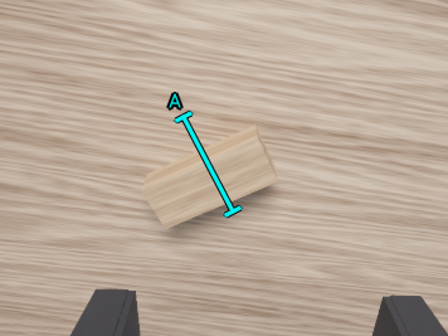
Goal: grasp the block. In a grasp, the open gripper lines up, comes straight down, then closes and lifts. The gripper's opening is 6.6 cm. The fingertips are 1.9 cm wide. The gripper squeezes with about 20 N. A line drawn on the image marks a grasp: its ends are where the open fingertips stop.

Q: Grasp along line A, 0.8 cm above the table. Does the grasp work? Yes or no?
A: Yes
